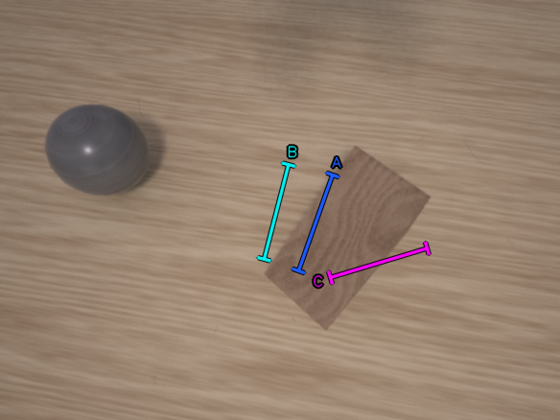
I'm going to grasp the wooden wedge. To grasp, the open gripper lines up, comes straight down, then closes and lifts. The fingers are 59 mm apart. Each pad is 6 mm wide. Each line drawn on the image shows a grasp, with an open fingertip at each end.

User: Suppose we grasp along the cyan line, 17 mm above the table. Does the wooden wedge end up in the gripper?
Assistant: No.
